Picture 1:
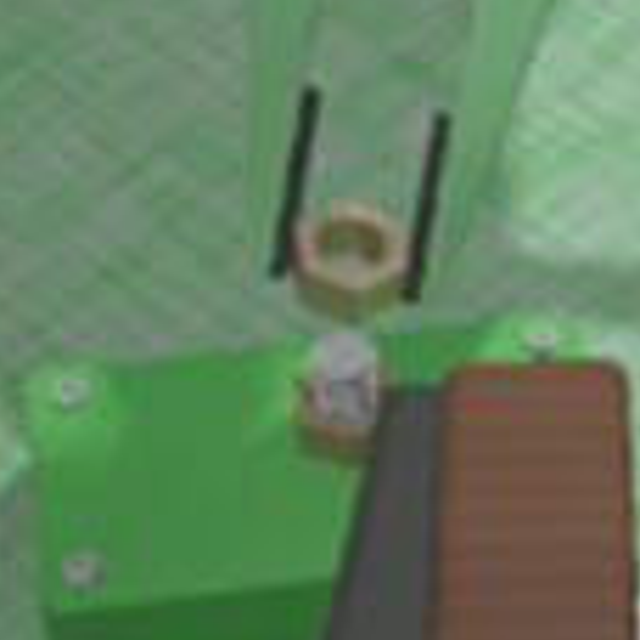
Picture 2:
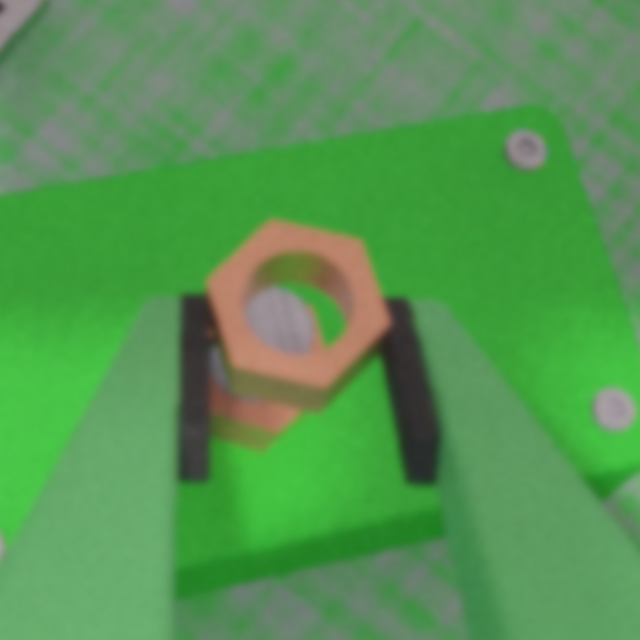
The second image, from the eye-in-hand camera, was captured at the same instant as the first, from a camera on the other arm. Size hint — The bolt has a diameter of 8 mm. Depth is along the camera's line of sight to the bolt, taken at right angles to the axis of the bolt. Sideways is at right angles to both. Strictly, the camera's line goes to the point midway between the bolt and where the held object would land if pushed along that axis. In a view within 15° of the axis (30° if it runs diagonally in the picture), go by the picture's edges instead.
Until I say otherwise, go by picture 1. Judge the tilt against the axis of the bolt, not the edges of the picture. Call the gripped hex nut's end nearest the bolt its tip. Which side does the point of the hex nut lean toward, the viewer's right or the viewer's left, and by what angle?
The viewer's left, 8°
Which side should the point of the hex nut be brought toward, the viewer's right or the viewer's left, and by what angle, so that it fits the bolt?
The viewer's right, 8°
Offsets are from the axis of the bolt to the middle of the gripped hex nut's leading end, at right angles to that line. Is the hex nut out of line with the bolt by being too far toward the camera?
No
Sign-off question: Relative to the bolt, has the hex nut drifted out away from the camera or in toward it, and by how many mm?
Out away from the camera, 3.8 mm
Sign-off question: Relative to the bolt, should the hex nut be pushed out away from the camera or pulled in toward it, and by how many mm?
In toward the camera, 3.8 mm
